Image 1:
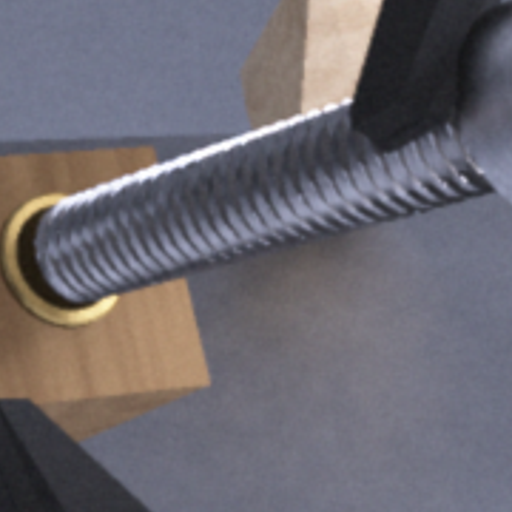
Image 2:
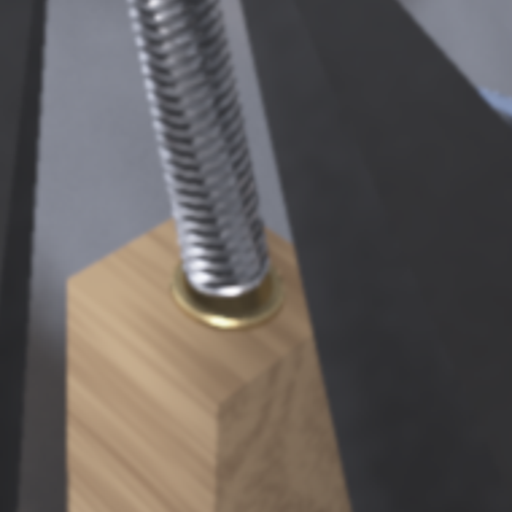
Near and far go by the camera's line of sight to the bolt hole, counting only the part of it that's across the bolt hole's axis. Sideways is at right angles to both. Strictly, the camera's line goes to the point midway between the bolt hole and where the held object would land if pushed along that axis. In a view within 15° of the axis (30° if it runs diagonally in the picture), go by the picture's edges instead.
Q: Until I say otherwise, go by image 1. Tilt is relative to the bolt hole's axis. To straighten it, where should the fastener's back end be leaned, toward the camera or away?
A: It should be leaned toward the camera.
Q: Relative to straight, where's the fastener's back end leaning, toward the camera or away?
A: It's leaning away from the camera.
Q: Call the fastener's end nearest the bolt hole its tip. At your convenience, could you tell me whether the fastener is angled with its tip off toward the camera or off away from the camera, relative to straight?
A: Toward
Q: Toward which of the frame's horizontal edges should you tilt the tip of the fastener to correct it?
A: Toward the bottom edge
